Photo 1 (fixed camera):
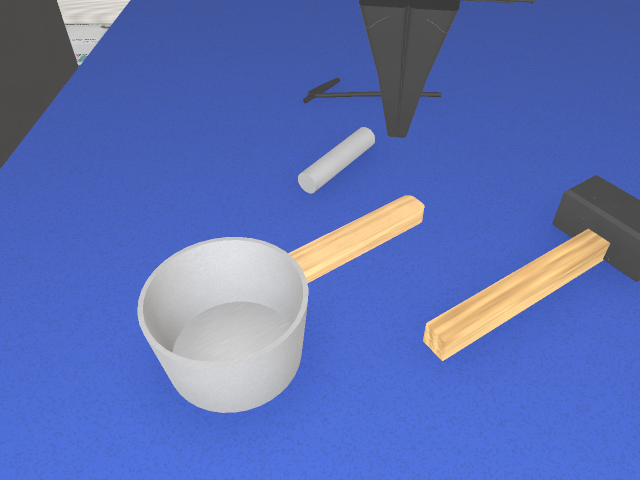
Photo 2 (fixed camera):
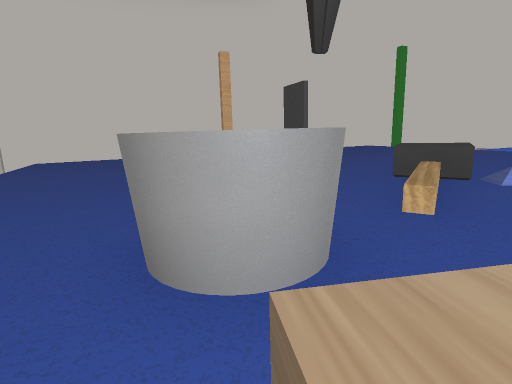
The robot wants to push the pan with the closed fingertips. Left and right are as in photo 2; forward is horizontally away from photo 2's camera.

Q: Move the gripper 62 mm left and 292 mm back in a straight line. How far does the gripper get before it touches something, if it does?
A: All the way
